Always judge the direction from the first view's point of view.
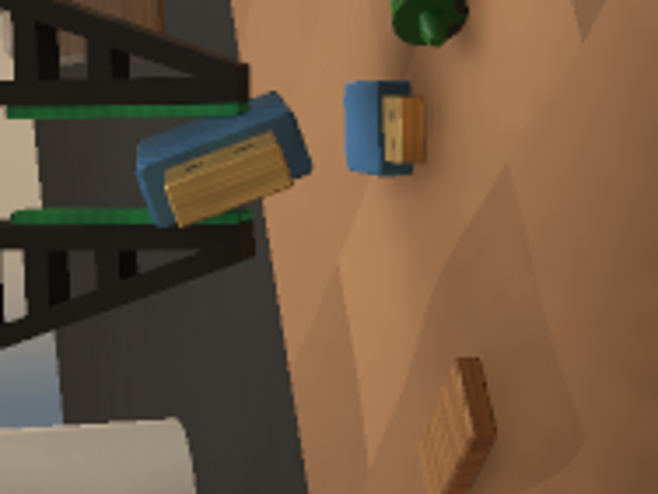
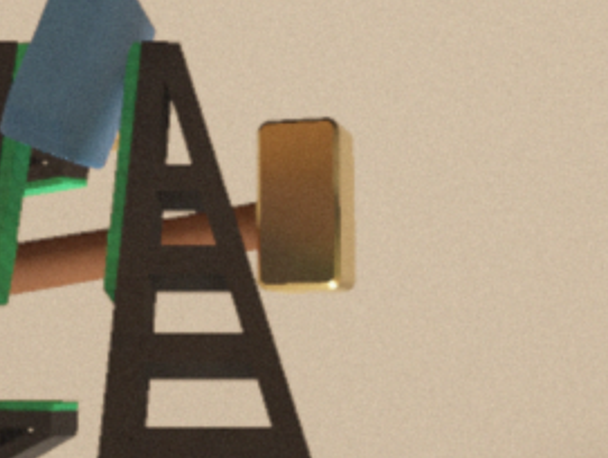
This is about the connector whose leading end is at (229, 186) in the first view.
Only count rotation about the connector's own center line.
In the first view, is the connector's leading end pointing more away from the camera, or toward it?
Toward
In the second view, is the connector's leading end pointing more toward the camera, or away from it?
Away
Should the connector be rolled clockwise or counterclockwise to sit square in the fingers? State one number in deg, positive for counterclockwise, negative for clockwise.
-19
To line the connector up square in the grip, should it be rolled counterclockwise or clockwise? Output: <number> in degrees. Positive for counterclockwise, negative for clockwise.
-19
